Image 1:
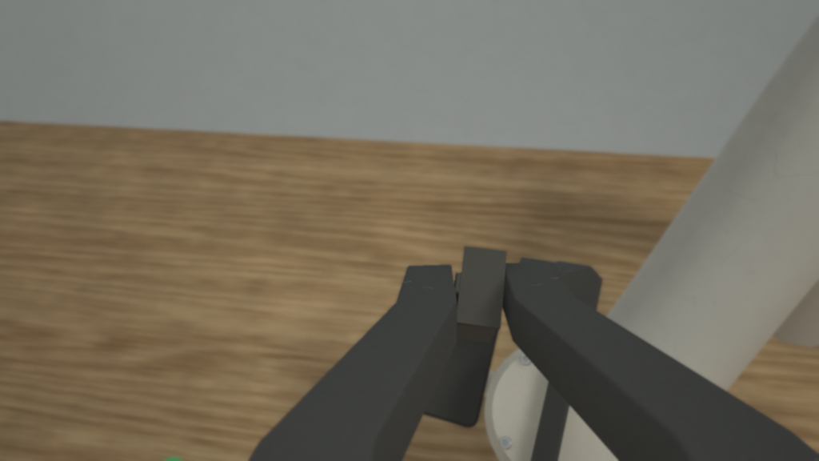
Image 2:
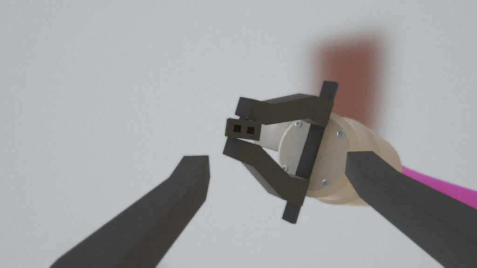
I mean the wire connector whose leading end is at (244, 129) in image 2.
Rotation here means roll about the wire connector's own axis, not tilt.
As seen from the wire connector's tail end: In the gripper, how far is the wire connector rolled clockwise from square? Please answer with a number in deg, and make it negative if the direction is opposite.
9
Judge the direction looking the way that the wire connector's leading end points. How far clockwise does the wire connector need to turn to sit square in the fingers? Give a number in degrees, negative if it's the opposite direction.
-9
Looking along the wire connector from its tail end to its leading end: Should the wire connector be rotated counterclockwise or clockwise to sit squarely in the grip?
Counterclockwise
